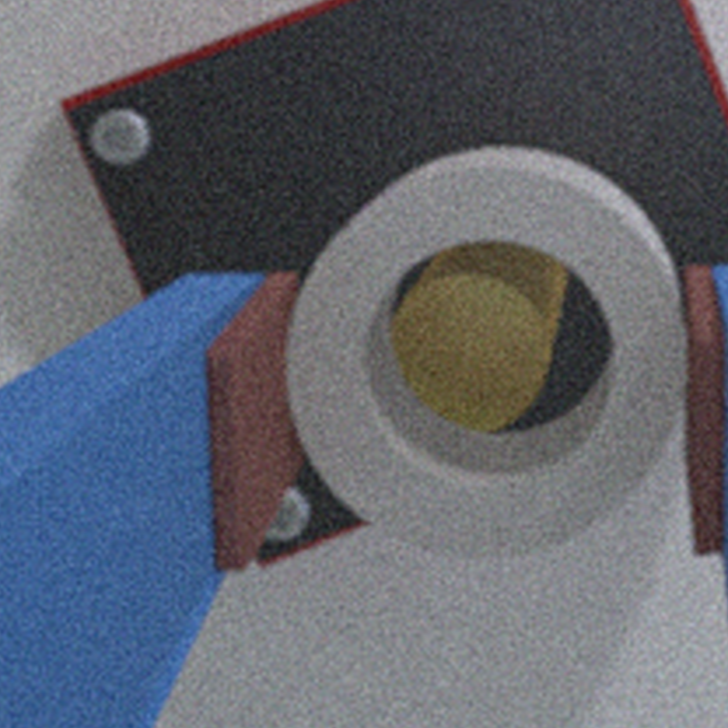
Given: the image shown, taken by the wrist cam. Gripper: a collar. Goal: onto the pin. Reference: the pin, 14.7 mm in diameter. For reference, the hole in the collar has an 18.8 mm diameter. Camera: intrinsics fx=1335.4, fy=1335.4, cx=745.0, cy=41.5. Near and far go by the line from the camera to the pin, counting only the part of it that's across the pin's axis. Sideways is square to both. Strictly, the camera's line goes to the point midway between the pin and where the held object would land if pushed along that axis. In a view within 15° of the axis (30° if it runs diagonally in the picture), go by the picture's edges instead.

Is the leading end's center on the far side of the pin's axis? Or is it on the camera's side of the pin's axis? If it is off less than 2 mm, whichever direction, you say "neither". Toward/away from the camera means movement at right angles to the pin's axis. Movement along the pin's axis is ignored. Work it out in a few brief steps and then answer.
Leading end at (503, 323), pin at (466, 355)
Gap along the axis ≈ 8.7 mm
Pushed straight on, it lands at (512, 299)
Its miss has a component of 68.5 px towards the camera
Scale that way ≈ 11.04 px/mm
Offset = 68.5 / 11.04 = 6.2 mm
=> Camera's side

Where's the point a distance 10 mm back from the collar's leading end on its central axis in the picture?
(491, 356)

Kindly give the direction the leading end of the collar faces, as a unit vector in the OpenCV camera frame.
[-0.09, -0.04, 1.00]

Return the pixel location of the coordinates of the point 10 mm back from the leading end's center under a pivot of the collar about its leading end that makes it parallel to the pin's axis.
(491, 356)

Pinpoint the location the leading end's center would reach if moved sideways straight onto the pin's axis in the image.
(453, 383)
